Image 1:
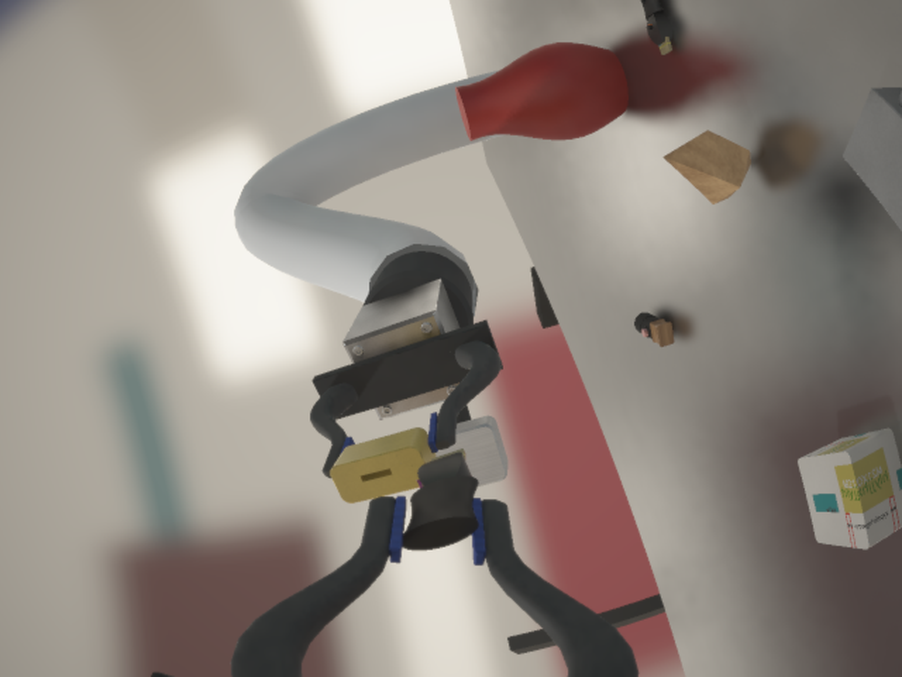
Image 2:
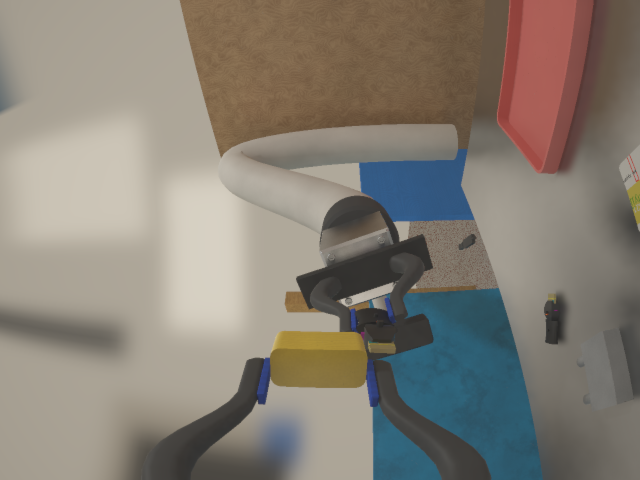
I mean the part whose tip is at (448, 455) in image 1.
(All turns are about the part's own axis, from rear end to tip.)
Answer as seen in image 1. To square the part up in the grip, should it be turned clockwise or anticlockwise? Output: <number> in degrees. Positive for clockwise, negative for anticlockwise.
24

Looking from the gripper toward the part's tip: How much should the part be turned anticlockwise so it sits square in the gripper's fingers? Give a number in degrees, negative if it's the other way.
-24

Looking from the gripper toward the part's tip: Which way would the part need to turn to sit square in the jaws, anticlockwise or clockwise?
clockwise
